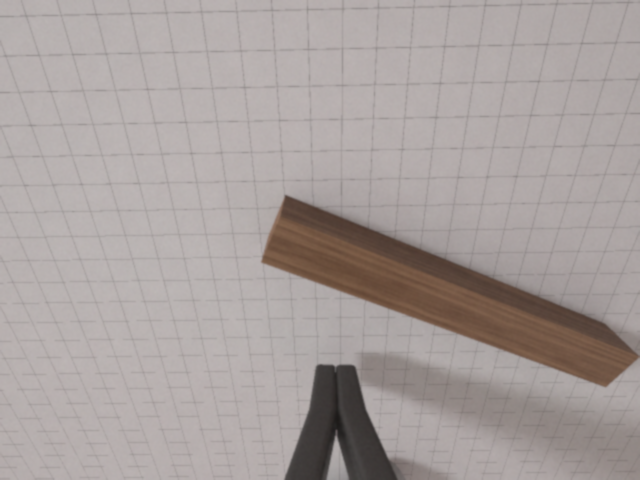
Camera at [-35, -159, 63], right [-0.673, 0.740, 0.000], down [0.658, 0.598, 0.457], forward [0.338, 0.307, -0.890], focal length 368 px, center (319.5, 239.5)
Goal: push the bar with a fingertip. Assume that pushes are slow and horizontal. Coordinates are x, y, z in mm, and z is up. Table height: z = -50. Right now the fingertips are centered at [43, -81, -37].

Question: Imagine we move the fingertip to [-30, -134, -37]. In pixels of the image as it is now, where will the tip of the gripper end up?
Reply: [378, 140]

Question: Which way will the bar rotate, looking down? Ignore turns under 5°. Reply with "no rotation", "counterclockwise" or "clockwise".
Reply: clockwise

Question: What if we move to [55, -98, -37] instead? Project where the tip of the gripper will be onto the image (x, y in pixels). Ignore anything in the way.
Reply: [278, 375]

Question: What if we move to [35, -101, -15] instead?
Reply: [307, 390]

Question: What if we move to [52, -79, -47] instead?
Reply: [320, 374]

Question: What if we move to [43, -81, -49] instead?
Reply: [333, 356]

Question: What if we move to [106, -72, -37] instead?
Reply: [250, 465]

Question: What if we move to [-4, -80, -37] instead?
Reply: [432, 309]
